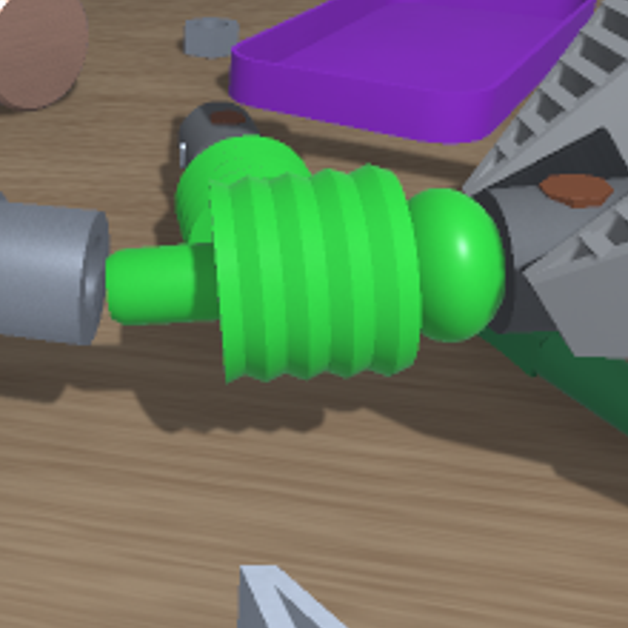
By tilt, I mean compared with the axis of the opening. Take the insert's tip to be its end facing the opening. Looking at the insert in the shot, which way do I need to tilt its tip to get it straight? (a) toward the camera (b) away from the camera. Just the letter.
b

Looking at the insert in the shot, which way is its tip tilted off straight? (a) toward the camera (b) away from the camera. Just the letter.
a

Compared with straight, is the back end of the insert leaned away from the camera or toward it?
Away from the camera

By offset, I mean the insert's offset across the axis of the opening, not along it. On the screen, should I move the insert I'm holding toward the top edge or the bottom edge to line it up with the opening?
top

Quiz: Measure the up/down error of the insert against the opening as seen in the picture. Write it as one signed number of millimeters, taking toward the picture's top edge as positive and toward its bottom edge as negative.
-1.6 mm

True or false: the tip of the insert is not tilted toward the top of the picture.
True

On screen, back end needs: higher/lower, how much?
Lower, 11°
